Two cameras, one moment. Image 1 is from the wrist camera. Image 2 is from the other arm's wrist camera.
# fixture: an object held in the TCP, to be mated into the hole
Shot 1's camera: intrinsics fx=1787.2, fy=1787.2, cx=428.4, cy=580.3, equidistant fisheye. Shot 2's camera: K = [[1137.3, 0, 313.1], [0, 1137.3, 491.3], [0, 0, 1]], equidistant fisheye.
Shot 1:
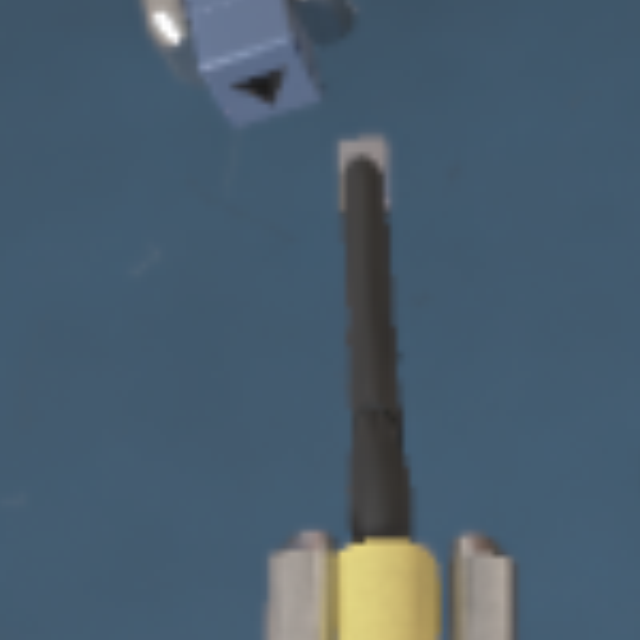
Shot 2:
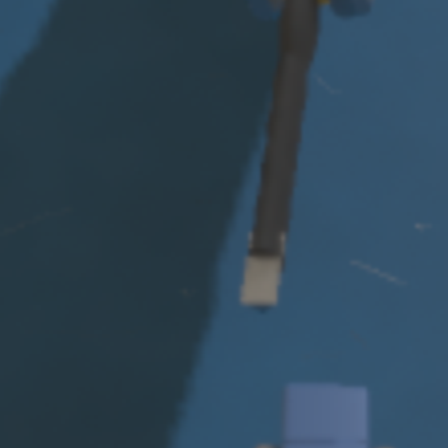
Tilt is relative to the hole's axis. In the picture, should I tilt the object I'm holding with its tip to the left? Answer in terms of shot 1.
Yes
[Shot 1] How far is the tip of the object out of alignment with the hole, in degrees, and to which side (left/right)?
7 degrees, right
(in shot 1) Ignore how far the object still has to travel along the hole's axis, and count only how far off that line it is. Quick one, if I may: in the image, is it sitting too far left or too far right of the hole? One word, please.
right
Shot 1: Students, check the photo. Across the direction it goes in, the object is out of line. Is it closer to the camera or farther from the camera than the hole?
Closer
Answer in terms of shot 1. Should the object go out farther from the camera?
Yes
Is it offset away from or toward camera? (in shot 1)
Toward
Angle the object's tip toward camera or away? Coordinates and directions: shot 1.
toward
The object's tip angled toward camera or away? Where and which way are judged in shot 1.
away
